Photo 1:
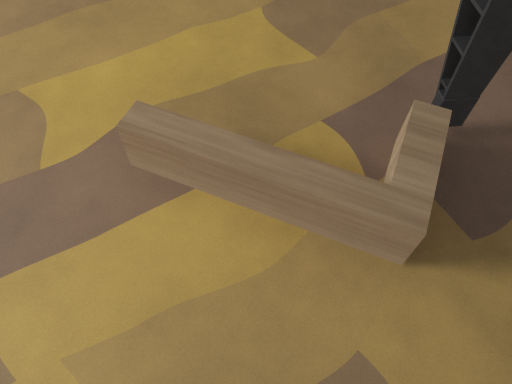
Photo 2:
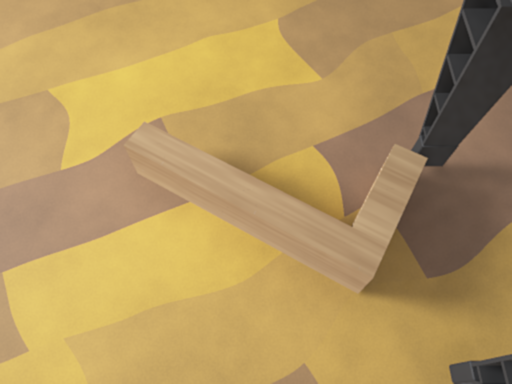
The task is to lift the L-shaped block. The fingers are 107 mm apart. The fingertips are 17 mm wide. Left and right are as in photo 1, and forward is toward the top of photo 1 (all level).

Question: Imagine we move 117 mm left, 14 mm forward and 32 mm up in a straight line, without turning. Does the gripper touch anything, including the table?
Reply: No
